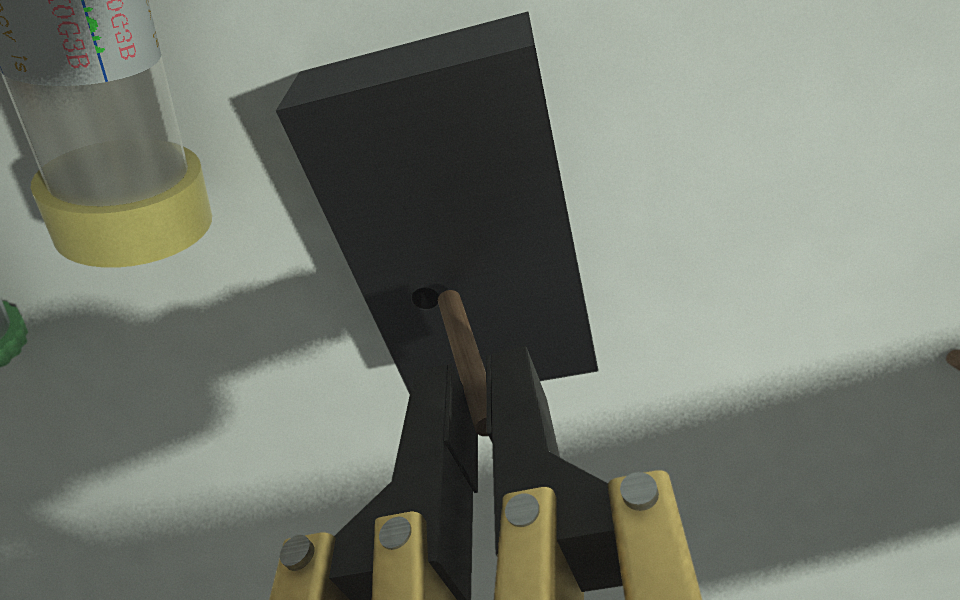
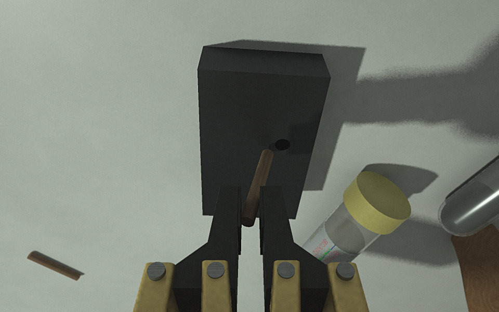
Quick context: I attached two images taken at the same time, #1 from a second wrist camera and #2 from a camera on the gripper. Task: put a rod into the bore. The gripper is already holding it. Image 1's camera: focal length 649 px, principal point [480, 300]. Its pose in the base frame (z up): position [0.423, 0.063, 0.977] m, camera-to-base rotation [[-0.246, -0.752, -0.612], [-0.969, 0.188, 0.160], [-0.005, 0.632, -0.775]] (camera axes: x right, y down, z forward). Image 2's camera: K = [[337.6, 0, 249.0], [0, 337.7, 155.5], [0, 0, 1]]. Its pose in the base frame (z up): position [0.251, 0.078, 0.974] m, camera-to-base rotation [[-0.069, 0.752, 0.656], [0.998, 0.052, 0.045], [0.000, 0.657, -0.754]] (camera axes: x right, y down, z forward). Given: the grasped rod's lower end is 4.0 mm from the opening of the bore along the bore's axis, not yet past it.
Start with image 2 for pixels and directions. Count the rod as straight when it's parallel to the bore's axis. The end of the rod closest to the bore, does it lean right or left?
It leans right.
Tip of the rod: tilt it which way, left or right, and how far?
13° to the left
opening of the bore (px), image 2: [282, 145]
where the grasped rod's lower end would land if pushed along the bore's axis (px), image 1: [449, 287]
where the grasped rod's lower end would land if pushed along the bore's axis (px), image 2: [267, 147]
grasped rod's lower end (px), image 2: [267, 153]
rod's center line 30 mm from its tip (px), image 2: [251, 207]
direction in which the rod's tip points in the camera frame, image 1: [-0.22, -0.59, 0.78]
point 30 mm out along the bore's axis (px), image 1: [414, 401]
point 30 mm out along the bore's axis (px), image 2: [288, 199]
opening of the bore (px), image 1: [425, 299]
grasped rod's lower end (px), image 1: [449, 299]
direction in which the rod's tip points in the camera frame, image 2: [0.23, -0.61, 0.76]
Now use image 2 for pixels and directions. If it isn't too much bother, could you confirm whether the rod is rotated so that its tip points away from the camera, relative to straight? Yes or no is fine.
Yes
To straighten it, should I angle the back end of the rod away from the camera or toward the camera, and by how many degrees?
Away from the camera, 4 degrees
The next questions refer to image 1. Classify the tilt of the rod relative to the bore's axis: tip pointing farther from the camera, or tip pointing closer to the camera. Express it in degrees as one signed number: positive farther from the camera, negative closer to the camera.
4
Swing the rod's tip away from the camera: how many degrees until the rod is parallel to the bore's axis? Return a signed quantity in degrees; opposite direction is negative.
-4
